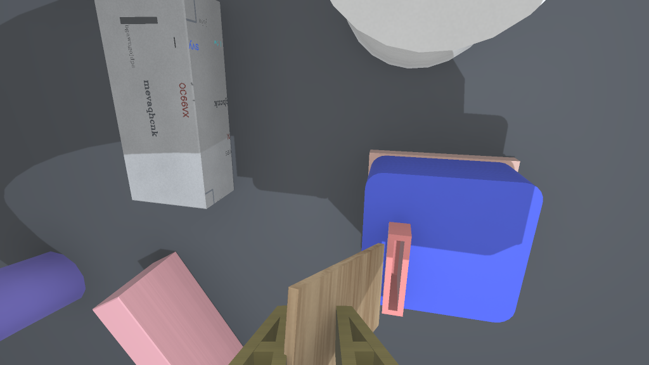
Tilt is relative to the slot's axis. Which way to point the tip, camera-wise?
Toward the camera.
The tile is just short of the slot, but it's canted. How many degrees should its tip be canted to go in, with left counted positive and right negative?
+14.6°
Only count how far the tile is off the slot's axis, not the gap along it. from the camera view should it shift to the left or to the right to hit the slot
to the right
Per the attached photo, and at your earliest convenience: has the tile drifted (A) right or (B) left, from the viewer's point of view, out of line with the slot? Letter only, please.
B
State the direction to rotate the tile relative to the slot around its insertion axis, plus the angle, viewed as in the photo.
clockwise, 3.0°
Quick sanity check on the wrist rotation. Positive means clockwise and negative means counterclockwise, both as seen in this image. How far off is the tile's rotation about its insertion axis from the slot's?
-3.0°
